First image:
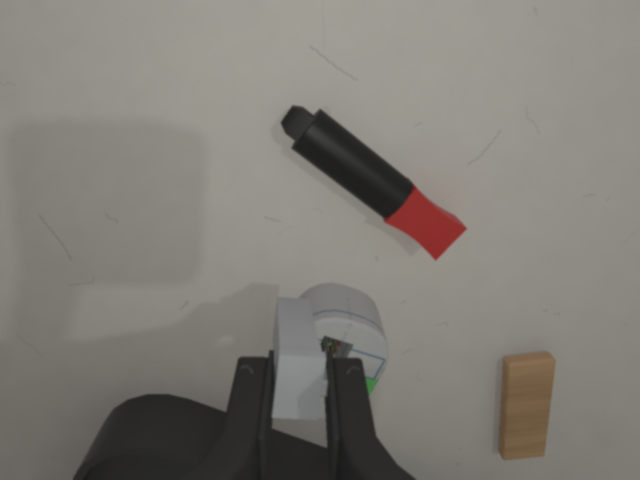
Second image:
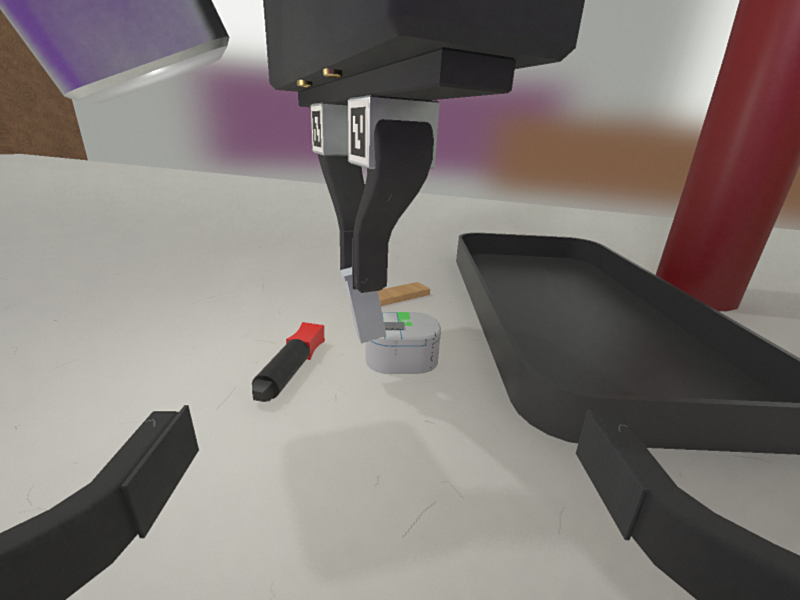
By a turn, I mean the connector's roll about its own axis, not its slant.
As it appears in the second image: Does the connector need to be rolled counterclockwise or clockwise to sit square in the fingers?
Counterclockwise

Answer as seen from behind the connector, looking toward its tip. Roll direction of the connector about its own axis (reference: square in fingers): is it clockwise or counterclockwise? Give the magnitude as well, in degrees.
Clockwise, 6°
